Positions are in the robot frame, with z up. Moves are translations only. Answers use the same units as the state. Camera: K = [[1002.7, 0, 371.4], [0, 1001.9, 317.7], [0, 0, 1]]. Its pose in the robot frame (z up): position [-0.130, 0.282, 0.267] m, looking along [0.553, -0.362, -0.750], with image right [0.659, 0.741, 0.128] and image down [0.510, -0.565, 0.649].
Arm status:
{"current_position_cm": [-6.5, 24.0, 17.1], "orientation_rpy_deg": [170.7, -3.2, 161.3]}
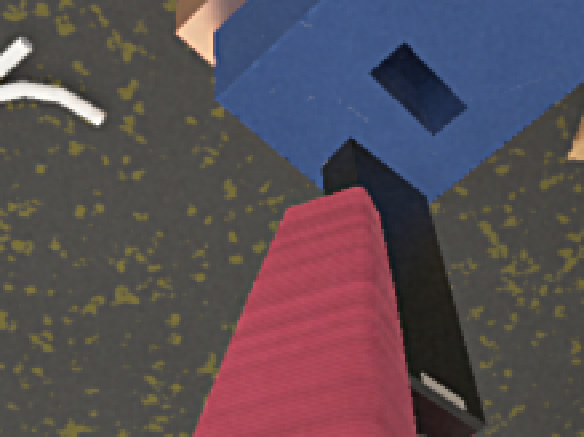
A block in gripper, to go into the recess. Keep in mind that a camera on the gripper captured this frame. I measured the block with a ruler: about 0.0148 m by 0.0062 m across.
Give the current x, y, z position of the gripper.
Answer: [-6.5, 24.0, 17.1]
